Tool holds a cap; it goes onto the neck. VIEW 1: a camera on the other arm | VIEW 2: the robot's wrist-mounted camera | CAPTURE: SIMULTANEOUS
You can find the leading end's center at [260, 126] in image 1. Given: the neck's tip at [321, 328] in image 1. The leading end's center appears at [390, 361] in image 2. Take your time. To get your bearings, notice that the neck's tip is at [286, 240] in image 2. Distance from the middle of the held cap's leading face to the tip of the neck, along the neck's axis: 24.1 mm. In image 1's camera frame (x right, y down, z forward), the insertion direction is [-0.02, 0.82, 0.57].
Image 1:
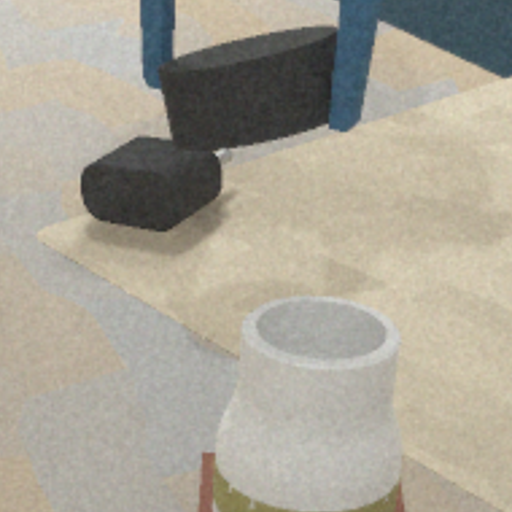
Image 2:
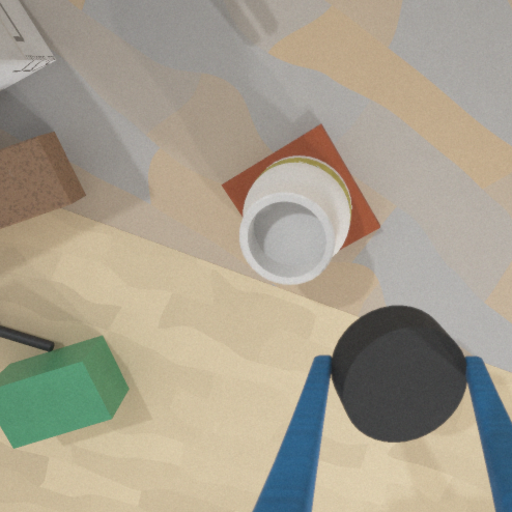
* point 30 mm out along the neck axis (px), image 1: [337, 176]
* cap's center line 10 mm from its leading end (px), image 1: [251, 77]
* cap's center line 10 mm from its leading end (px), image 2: [400, 377]
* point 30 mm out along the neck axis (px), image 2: [272, 273]
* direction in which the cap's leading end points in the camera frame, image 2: [-0.28, -0.41, 0.87]
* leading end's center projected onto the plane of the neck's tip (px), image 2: [389, 328]
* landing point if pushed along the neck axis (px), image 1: [252, 237]

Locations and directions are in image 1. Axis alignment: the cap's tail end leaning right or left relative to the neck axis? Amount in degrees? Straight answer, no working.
15° left

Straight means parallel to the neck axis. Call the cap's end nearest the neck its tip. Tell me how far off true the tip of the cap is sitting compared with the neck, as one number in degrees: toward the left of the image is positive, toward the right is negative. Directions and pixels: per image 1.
-15°

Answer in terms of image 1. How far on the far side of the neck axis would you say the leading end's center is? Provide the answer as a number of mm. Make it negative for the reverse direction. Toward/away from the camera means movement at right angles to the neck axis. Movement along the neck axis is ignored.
+41.5

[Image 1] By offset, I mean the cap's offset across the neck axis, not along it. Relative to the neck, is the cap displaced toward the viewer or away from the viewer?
Away from the viewer

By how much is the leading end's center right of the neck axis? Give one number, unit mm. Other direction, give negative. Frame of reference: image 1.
-15.4

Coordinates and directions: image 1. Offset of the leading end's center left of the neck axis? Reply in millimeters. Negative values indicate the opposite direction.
+15.4

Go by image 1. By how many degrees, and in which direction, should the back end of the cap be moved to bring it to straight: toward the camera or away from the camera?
8°, toward the camera

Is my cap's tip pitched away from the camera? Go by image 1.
No.

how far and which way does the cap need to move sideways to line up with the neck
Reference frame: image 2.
37.1 mm left
